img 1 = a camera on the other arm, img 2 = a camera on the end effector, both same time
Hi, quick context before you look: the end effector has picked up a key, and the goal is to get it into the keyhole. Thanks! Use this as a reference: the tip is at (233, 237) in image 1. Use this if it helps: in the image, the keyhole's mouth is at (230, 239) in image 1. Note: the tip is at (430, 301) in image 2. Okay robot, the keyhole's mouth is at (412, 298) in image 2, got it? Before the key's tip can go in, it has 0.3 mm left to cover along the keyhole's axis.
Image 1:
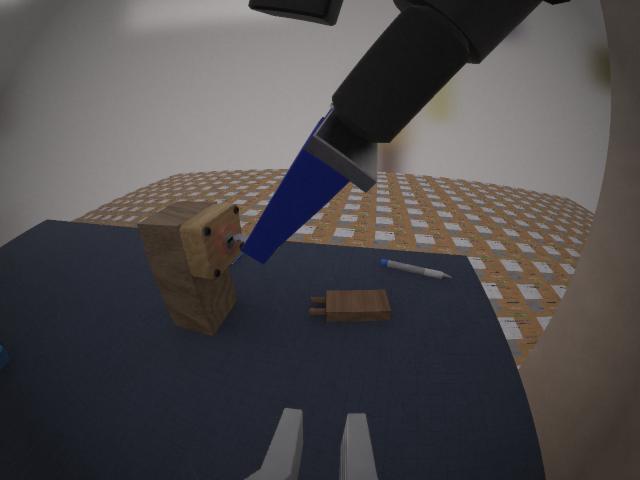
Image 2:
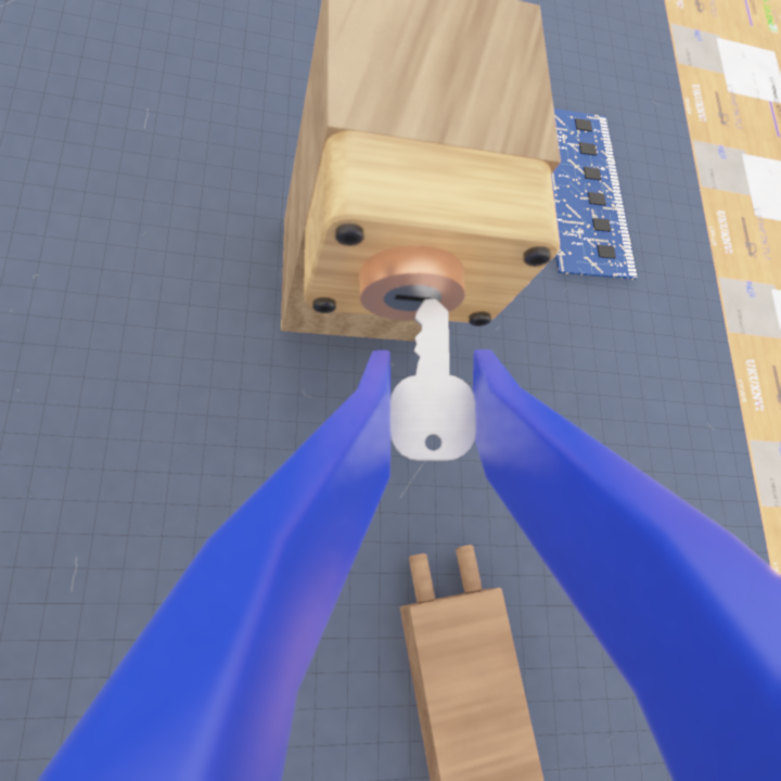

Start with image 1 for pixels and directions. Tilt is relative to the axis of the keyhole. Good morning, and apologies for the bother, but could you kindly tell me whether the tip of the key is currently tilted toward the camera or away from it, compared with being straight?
Toward
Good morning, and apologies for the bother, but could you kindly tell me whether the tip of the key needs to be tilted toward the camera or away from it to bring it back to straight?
Away
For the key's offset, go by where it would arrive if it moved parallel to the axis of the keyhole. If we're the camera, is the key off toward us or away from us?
away from us
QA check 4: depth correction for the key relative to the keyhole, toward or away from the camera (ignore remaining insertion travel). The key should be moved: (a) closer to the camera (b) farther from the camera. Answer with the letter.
a
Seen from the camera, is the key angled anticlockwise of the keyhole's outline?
Yes
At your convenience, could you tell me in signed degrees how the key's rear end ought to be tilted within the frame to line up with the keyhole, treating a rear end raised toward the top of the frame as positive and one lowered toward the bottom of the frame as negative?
+6.7°
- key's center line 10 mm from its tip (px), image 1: (244, 239)
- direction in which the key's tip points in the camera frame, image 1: [-0.98, -0.18, 0.10]
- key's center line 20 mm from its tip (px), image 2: (431, 382)
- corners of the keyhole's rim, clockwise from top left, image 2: (396, 294), (431, 297), (428, 302), (393, 299)
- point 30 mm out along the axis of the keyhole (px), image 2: (417, 418)
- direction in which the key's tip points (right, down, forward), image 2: [0.00, -0.98, 0.18]
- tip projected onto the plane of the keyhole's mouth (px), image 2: (430, 299)
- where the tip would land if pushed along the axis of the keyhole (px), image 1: (233, 237)
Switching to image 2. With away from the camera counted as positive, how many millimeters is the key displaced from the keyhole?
1.3 mm
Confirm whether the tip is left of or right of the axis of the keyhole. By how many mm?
4.3 mm right
